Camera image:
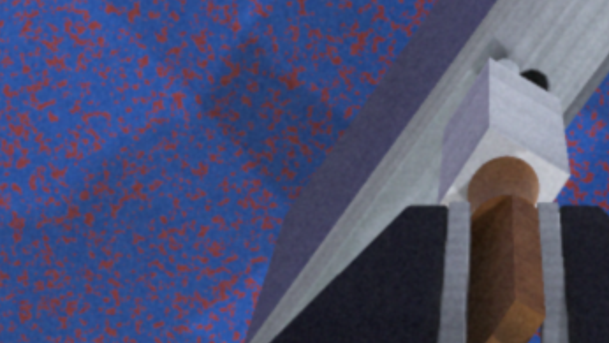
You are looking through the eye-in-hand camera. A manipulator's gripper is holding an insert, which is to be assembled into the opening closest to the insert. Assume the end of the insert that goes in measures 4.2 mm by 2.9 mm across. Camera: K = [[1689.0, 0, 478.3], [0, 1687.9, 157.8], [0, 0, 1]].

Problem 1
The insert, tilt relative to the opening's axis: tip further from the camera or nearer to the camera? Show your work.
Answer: If it were straight, the insert would be seen about 18° from end-on
It's seen about 16° from end-on
Its back end leans 18 - 16 = 2° nearer to the camera, so its tip points further from the camera
=> Further
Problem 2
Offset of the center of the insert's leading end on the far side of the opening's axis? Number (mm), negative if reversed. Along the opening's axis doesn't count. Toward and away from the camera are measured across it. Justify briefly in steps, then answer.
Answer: Tip at [501, 77], opening at [528, 91]
Gap along the axis ≈ 1.8 mm
Pushed straight in, it lands at [501, 72]
Its miss has a component of 19.9 px nearer to the camera
Scale that way ≈ 9.15 px/mm
Offset = 19.9 / 9.15 = 2.2 mm
=> -2.2
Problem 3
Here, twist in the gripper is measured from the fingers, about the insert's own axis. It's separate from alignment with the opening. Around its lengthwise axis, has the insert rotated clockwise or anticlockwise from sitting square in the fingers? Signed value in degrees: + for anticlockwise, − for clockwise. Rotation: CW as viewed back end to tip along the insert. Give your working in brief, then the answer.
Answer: Across its tip, its midline runs from [489, 70] to [513, 84]
Square in the fingers, that would run from [487, 77] to [515, 77]
So it's rolled about 32° clockwise
=> -32
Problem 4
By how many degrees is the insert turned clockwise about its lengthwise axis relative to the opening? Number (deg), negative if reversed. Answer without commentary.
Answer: -3
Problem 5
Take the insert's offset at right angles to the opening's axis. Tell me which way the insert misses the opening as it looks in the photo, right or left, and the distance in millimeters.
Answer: Left, 2.8 millimeters
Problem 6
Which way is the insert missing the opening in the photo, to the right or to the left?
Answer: It's missing it to the left.
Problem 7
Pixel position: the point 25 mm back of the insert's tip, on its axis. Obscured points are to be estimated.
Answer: [502, 154]
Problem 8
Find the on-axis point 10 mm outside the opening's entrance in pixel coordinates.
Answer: [529, 122]
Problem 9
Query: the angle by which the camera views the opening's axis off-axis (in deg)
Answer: 18
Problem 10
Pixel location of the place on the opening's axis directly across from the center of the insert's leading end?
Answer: [528, 96]
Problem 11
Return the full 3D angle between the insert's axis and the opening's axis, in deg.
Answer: 2
